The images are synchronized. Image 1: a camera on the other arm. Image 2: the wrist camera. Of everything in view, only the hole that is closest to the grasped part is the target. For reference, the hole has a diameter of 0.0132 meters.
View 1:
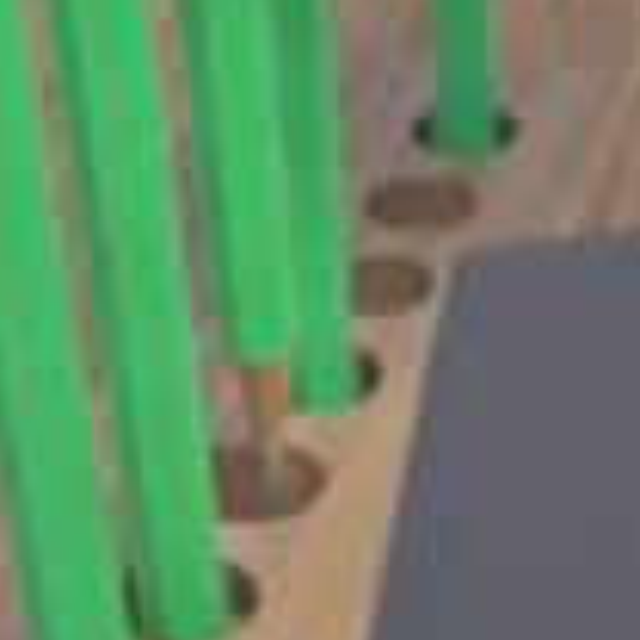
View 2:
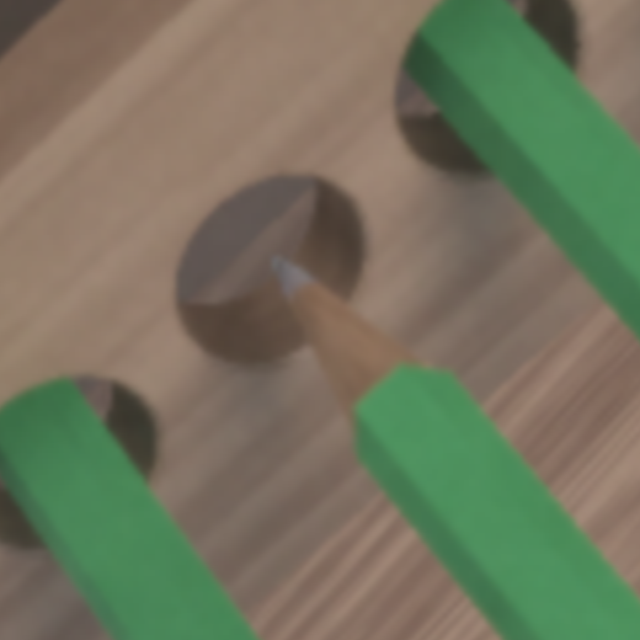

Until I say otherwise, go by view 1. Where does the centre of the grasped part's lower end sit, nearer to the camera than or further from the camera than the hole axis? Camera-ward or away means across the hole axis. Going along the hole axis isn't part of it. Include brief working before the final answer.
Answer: View 1: leading end at [273, 475], hole at [255, 479]
View 2: leading end at [277, 260], hole at [275, 276]
Let g be the gap along the axis, d the offset away from view 1's camera, and s the offset to the right in view 1
s ≈ 1.7 mm
In view 1 it looks 0.1 mm out along the axis: 0.81 g + 0.59 d = 0.1
In view 2 it looks 0.7 mm across the axis (right is positive): -0.9 d - 0.44 s = 0.7
Solving: g = 1.3 mm, d = -1.6 mm
Answer: nearer
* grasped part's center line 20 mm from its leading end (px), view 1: [253, 290]
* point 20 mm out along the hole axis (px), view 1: [234, 295]
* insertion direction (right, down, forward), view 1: [0.03, 0.78, 0.63]
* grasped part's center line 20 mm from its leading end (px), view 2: [447, 469]
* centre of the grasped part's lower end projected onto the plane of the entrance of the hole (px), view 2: [266, 246]
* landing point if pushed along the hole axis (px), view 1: [274, 487]
